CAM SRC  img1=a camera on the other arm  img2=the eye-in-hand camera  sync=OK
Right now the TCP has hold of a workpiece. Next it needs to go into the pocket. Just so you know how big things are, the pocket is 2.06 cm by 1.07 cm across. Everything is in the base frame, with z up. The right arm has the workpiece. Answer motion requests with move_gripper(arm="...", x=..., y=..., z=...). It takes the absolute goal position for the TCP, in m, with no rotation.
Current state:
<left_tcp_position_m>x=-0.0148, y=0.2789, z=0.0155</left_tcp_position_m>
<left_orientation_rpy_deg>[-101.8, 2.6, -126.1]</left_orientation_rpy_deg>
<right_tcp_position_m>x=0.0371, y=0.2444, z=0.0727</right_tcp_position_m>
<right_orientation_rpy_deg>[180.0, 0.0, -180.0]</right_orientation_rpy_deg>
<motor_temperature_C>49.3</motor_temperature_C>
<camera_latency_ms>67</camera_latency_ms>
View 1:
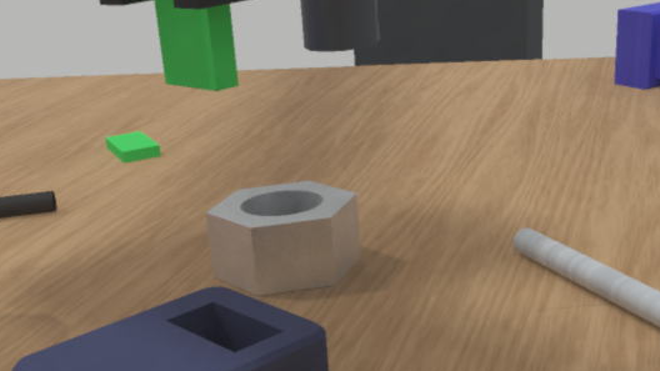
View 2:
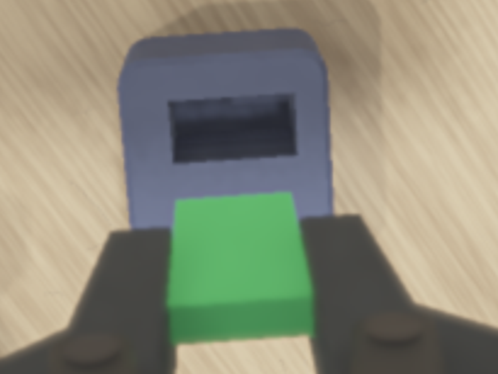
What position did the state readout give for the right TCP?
x=0.0371, y=0.2444, z=0.0727
